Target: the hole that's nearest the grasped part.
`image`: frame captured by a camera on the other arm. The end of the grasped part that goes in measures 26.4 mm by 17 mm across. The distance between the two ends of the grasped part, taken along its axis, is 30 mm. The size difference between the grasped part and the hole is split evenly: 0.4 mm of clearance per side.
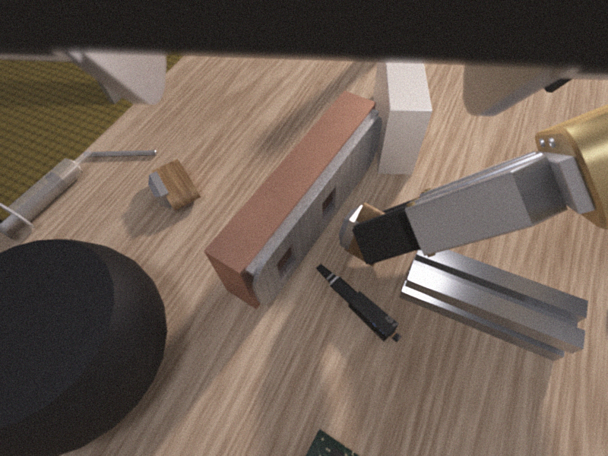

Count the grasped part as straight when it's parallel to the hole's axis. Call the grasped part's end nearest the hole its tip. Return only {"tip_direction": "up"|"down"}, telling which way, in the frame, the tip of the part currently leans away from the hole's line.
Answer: {"tip_direction": "up"}
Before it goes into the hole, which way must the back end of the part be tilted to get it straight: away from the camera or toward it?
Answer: The back end must be tilted 3° toward the camera.
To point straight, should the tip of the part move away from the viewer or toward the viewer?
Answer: away
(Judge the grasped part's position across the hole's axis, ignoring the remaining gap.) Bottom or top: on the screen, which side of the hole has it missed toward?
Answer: bottom
